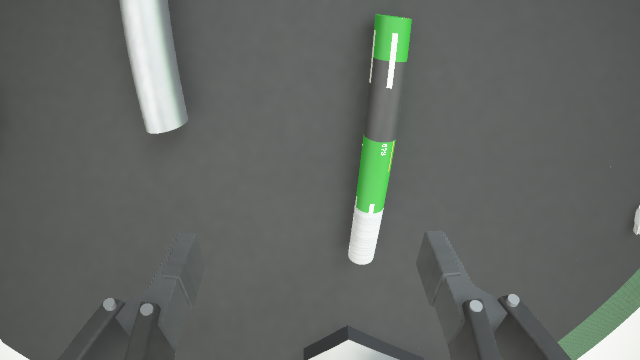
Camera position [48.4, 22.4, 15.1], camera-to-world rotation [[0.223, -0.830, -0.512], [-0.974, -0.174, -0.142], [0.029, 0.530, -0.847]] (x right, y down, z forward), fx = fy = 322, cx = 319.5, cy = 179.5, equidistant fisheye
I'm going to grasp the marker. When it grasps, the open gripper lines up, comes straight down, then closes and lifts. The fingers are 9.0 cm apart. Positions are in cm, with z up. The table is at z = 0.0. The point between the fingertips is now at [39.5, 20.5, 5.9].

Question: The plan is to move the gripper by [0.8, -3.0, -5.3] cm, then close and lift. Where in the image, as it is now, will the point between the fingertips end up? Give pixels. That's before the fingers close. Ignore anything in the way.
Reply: [368, 178]

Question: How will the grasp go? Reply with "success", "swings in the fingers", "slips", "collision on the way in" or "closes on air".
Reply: success
